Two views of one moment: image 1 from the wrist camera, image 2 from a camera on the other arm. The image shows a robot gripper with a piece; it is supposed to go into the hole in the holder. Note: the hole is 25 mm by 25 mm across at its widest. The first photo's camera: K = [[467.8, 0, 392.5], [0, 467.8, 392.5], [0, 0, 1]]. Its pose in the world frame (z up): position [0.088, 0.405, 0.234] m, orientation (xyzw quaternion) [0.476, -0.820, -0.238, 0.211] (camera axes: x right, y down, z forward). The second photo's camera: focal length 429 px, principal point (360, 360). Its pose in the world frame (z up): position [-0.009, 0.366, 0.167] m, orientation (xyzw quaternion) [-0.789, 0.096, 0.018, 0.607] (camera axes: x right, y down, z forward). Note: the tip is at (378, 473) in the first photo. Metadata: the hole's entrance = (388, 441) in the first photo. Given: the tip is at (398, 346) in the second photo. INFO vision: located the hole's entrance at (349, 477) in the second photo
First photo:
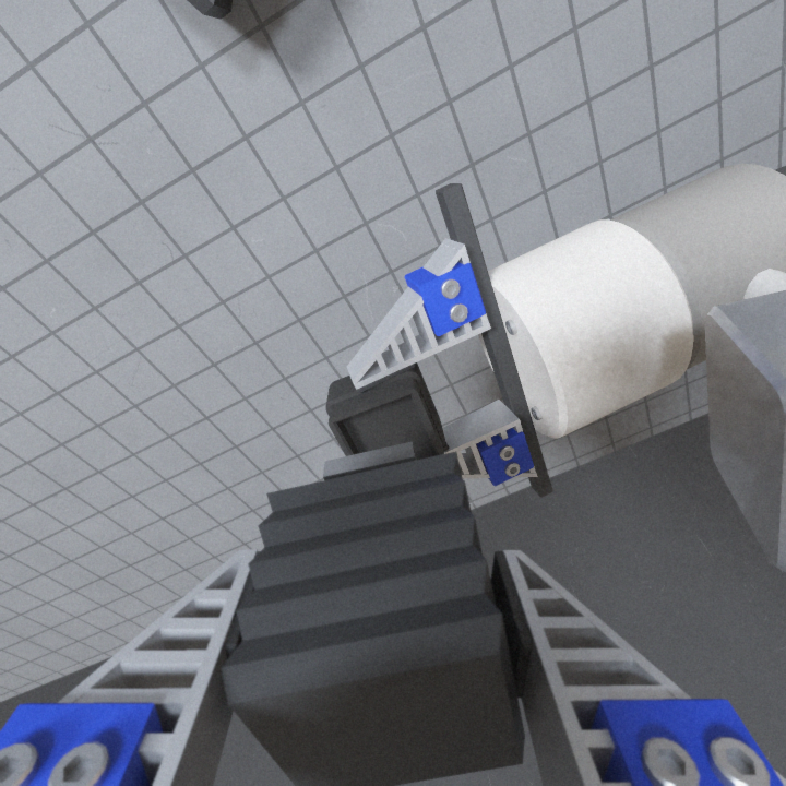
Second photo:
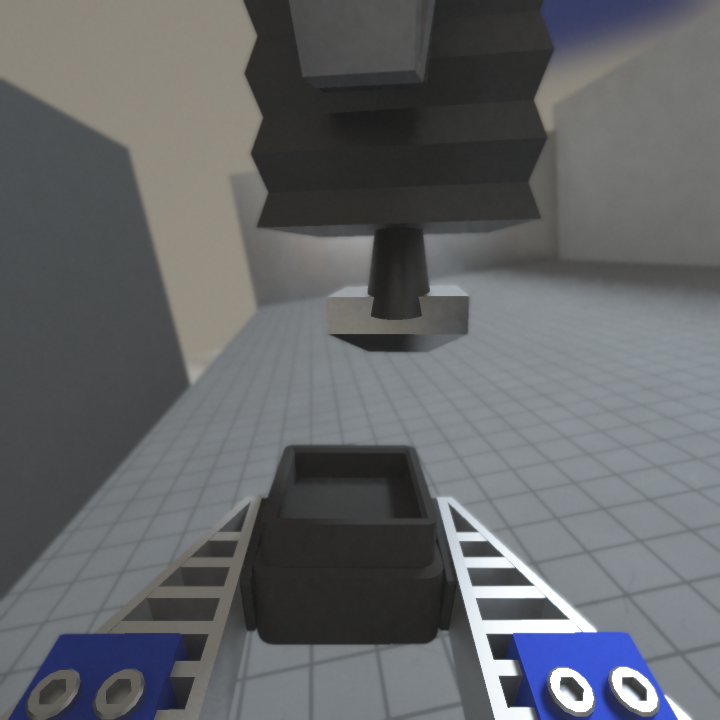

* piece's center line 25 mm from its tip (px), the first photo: (382, 549)
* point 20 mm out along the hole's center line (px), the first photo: (390, 481)
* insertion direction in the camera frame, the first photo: [-0.04, -0.47, 0.88]
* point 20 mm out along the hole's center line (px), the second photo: (350, 381)
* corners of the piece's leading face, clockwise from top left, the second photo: (374, 340), (425, 340), (427, 352), (368, 352)
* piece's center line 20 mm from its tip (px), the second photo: (398, 232)
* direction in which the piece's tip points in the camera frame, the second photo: [0.02, 0.97, 0.24]
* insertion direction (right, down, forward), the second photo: [-0.02, 0.97, 0.25]
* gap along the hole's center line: 26.7 mm
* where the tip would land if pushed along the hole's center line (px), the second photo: (393, 477)
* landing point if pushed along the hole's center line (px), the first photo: (377, 420)
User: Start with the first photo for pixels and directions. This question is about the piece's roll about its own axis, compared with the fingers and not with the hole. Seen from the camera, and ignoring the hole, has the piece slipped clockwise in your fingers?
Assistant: No
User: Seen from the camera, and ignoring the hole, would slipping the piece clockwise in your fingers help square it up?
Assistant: Yes
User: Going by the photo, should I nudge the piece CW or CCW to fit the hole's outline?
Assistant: Nudge it 8.2° CCW.
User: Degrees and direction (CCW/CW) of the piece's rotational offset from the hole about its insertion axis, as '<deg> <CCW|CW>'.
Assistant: 8.2 CW
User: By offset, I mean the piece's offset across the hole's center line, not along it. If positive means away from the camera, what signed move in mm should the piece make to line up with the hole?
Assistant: +8.1 mm
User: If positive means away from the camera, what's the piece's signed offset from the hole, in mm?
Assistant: -8.1 mm
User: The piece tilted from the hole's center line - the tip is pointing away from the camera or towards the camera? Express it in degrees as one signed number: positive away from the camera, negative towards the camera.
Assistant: -2.1
